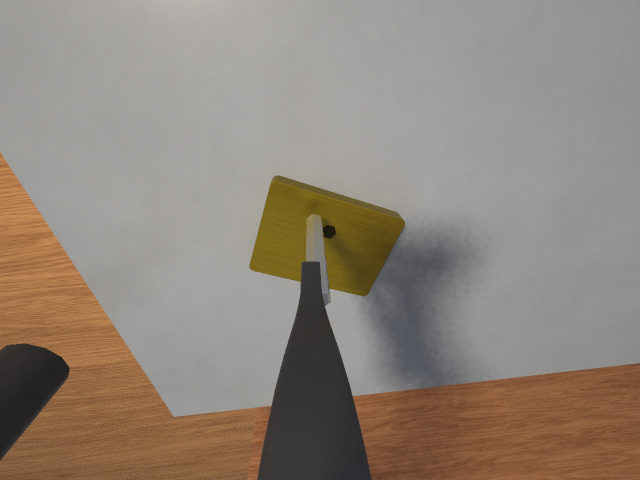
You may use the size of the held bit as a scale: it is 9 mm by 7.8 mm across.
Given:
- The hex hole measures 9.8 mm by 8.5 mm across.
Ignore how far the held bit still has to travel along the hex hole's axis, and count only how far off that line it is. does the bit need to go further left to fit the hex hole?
no
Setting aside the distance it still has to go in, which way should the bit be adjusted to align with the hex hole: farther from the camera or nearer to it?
Farther
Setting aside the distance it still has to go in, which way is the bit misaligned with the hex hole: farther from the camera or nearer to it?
Nearer
